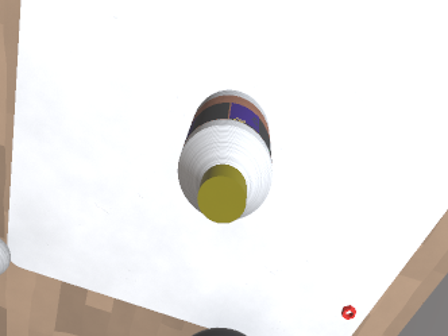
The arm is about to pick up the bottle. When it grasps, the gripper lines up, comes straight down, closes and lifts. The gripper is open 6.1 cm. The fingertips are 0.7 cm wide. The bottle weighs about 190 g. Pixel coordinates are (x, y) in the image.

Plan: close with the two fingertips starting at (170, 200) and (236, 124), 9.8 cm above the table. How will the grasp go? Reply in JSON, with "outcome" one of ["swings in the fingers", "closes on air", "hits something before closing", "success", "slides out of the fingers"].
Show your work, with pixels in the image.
Way in: clear.
The fingers overlap it by 2.3 cm from their tips.
They meet a corner or a slope.
That's too steep for friction to hold.
Answer: {"outcome": "slides out of the fingers"}
